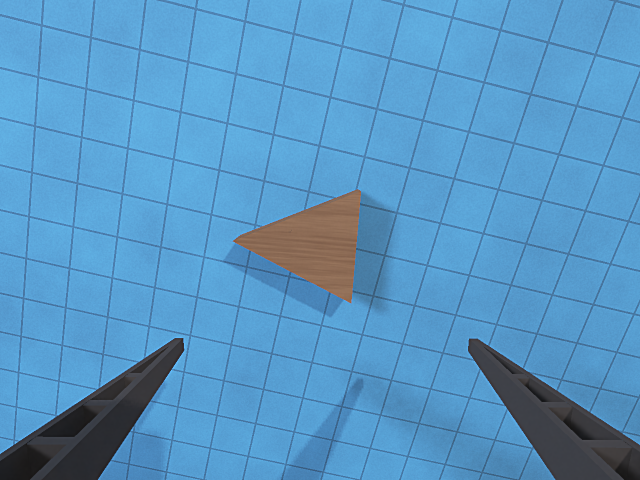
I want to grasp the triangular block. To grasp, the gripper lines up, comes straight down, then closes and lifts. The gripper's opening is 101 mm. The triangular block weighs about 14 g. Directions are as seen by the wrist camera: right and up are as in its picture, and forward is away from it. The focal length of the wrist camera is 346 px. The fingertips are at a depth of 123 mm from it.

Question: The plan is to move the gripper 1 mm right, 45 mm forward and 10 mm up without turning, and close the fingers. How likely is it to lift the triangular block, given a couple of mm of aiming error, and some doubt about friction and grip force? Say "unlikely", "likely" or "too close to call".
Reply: too close to call
